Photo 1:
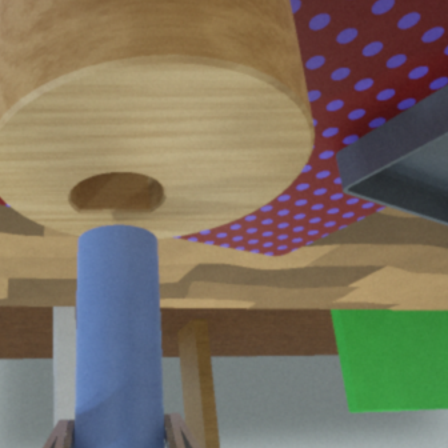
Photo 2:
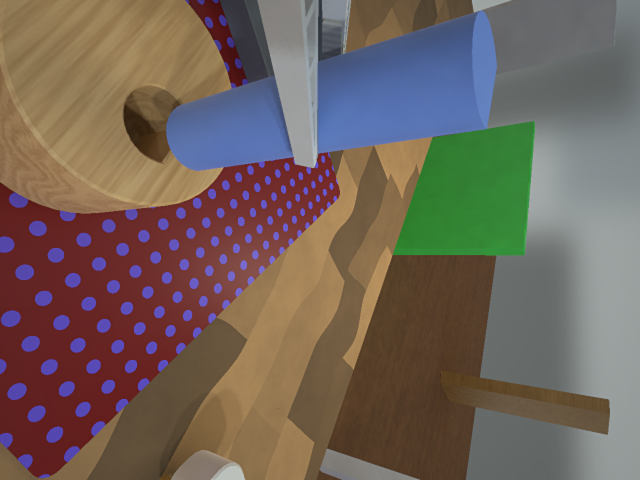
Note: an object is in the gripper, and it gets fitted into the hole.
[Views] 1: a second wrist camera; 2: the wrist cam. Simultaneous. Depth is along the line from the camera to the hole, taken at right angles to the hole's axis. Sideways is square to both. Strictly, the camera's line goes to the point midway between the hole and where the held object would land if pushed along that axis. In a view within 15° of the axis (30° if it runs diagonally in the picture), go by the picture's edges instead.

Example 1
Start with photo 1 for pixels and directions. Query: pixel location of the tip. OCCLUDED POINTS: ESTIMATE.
(117, 242)
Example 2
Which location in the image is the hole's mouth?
(117, 198)
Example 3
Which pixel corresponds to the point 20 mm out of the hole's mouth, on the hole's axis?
(119, 245)
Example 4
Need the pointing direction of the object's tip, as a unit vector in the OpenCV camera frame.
[-0.01, -0.95, 0.31]
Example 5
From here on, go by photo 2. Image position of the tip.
(195, 137)
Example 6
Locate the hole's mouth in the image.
(160, 124)
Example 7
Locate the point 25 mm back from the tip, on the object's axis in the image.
(230, 130)
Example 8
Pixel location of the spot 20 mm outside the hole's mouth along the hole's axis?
(187, 116)
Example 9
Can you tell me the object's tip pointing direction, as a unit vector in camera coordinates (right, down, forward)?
[-0.82, -0.01, 0.58]
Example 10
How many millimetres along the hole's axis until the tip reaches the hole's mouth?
13.5 mm
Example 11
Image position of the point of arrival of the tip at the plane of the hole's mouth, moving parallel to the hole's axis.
(178, 142)
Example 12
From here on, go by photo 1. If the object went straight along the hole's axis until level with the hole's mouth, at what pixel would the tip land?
(116, 212)
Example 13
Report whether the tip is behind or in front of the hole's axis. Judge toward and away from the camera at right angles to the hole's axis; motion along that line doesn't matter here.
Behind
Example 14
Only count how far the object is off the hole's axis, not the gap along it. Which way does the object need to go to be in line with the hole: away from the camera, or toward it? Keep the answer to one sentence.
It needs to go toward the camera.
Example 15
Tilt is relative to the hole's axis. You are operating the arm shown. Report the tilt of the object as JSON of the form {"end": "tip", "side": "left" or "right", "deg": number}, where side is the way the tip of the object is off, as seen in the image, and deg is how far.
{"end": "tip", "side": "right", "deg": 2}
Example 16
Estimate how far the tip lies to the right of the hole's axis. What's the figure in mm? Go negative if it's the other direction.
-0.8
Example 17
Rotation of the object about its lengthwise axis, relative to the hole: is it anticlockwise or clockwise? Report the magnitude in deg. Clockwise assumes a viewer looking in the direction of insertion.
6° anticlockwise
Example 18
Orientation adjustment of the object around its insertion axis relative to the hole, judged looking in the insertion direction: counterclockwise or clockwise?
clockwise
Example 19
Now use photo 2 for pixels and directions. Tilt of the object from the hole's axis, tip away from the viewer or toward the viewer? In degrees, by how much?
2° away
